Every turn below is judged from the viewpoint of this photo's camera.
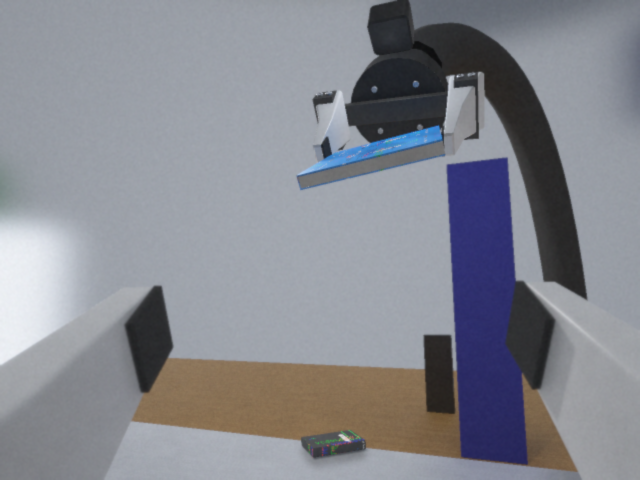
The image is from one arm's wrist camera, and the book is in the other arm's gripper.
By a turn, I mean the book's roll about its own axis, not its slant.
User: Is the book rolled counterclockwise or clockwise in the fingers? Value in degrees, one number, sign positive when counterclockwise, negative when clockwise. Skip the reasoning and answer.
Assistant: 9
